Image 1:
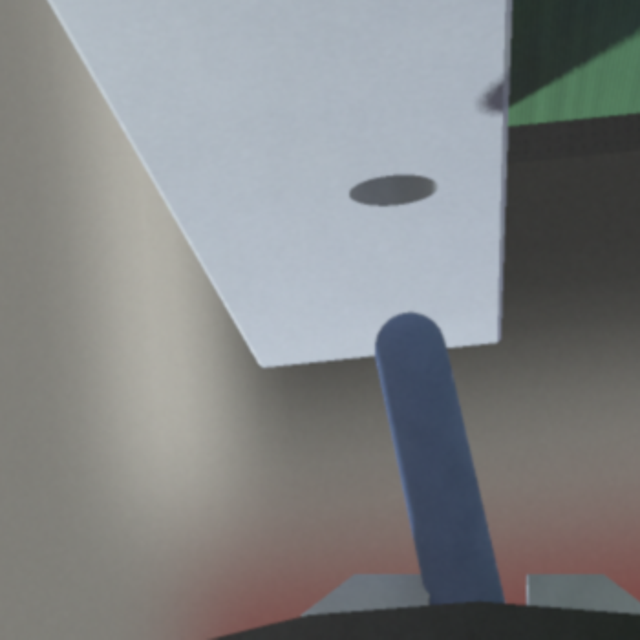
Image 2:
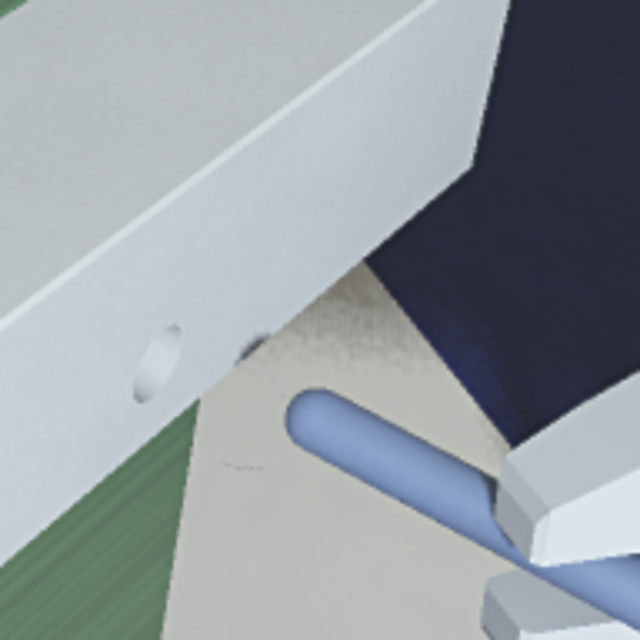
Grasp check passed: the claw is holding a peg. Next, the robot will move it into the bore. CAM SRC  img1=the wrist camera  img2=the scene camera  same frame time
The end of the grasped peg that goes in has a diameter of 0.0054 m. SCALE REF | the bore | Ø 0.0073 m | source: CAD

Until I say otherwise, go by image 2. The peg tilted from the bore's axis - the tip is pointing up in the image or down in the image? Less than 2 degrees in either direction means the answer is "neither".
neither

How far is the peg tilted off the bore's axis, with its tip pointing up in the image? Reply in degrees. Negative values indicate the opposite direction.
1

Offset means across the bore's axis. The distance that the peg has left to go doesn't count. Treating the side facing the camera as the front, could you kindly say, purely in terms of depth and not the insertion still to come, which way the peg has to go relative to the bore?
Toward the front

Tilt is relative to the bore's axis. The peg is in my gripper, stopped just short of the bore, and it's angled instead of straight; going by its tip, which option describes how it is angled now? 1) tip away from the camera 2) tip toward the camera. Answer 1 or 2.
2

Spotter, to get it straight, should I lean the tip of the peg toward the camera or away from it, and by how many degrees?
Away from the camera, 9°

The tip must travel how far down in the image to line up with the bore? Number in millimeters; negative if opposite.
2.0

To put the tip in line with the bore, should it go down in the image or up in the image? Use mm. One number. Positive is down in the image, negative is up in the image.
2.0

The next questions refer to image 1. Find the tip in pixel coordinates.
[403, 315]

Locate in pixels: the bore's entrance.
[393, 190]

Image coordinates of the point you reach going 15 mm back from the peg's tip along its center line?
[444, 505]

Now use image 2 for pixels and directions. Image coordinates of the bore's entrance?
[157, 364]

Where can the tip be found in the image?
[289, 405]

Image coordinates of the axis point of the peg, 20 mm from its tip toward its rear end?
[506, 521]

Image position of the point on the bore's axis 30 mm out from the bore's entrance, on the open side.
[470, 525]

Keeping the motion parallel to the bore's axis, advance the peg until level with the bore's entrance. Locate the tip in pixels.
[177, 347]

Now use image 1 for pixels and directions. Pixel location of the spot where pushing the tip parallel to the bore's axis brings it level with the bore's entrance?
[390, 178]

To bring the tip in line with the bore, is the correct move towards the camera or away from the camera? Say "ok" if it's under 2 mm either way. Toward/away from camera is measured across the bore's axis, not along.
away
